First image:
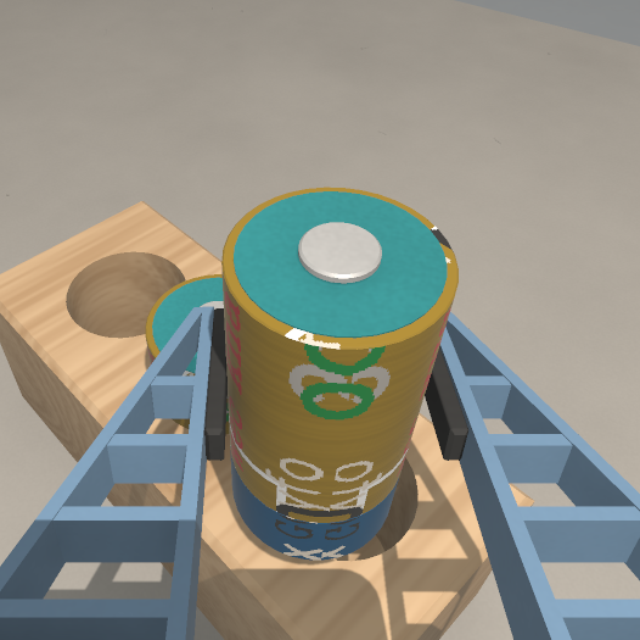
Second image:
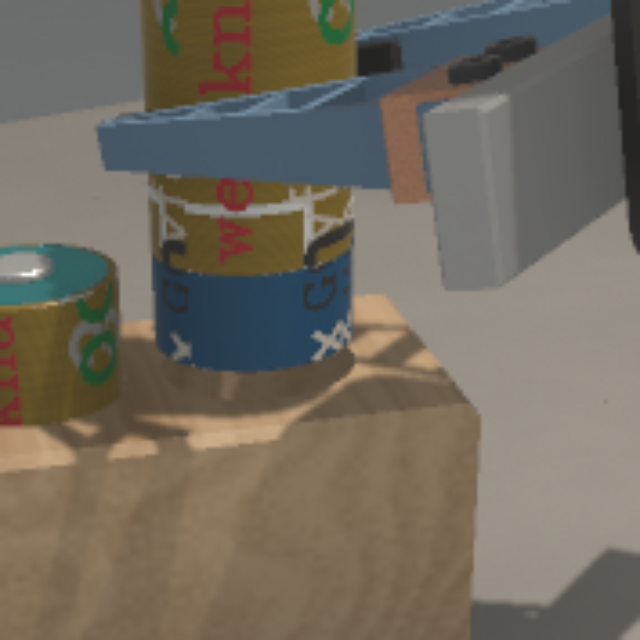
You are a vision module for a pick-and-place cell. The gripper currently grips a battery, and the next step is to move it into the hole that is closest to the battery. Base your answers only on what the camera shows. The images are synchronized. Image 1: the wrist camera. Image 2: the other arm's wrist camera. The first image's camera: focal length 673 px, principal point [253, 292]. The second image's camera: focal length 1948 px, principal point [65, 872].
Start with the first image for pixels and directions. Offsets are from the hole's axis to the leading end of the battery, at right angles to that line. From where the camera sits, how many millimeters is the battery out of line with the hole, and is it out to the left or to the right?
4.8 mm, to the left
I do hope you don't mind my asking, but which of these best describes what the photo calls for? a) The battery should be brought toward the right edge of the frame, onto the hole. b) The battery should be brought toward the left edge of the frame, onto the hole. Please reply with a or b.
a
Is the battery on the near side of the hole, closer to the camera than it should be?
Yes
